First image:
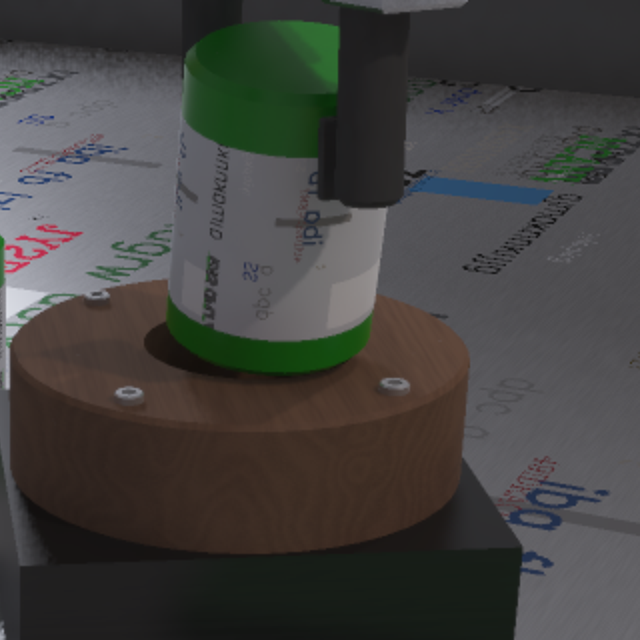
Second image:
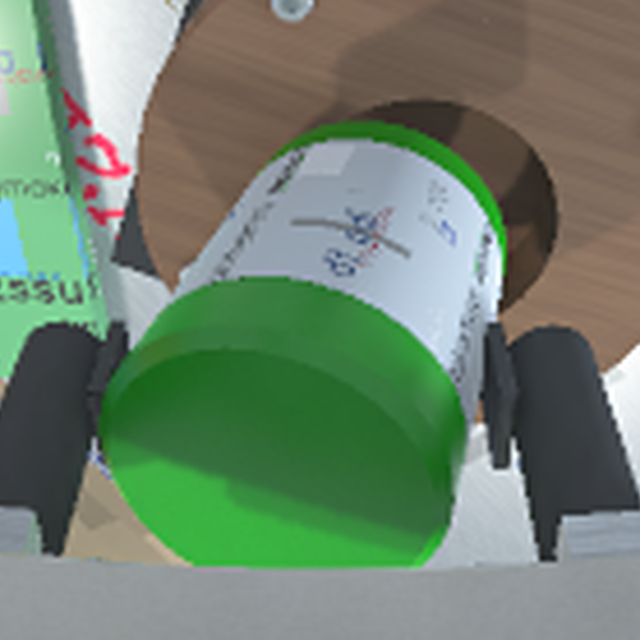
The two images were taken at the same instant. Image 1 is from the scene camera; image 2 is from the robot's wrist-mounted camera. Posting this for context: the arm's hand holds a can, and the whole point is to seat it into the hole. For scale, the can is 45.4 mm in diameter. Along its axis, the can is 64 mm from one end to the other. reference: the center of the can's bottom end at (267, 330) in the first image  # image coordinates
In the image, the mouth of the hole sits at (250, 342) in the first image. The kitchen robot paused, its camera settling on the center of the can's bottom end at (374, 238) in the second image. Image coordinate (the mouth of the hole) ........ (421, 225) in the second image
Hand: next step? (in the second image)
Tilt the can's back end 9.2° right, pivoting on its leading end. Shift the can 8 mm right. Then push it straight in.
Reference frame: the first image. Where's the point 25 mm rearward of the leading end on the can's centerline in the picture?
(277, 228)
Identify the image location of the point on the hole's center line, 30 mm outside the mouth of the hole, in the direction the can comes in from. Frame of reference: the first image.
(255, 214)
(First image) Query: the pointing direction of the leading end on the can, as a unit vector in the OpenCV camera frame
[0.00, 0.83, 0.56]
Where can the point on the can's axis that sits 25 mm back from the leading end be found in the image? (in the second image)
(341, 316)
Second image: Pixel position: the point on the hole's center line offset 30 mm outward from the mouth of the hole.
(419, 324)
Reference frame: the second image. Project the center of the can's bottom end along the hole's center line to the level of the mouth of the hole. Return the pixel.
(376, 222)
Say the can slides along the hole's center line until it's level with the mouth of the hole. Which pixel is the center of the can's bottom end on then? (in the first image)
(266, 353)
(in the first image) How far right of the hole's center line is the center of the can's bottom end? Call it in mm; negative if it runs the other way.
4
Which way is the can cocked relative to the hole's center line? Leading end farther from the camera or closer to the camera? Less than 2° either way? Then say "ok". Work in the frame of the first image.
Farther
